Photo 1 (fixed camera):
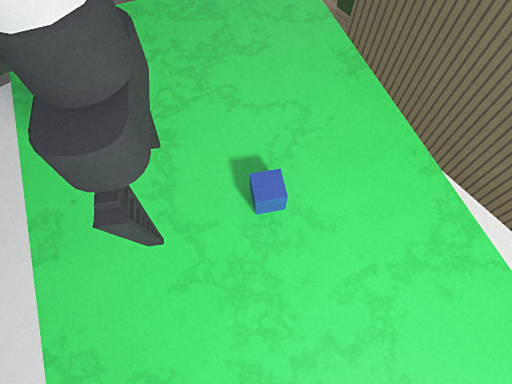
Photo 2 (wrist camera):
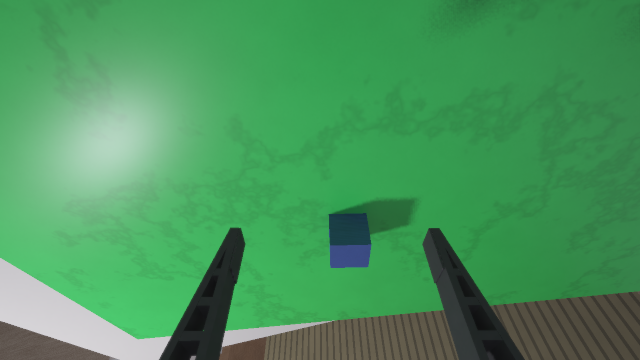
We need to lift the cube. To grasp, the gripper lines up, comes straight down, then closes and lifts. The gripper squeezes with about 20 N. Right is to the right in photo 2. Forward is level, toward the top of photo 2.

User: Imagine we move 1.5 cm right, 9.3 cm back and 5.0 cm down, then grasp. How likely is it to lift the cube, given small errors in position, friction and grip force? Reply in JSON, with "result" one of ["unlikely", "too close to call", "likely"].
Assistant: {"result": "too close to call"}
